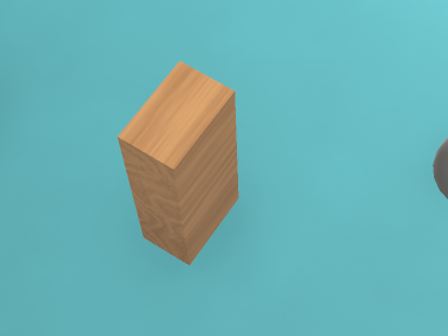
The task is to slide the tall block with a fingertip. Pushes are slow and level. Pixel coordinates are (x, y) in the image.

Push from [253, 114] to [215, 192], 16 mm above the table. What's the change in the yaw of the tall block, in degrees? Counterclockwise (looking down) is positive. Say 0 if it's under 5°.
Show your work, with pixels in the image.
In the image, it goes mostly down.
The center of mass is at [185, 170]. Projected to the push's height, it's at [189, 205].
The push's line passes right of the center of mass.
Pushing down, right of the center of mass, turns it clockwise.
Answer: -14
